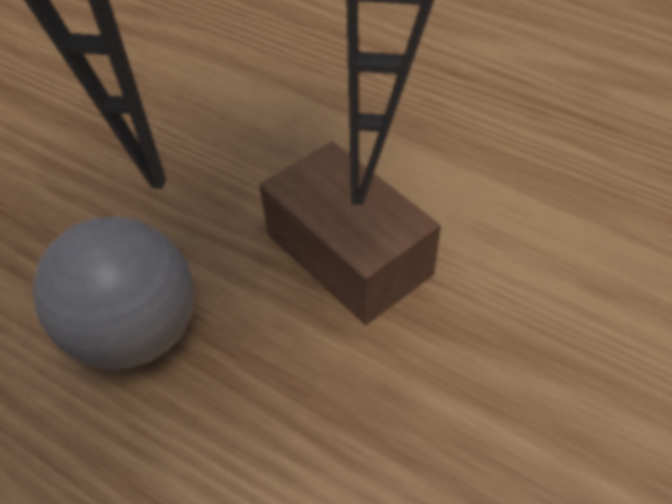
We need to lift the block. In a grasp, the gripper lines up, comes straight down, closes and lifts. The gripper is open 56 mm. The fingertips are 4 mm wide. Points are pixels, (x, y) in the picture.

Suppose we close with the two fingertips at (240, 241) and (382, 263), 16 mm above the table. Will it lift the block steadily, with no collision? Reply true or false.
false
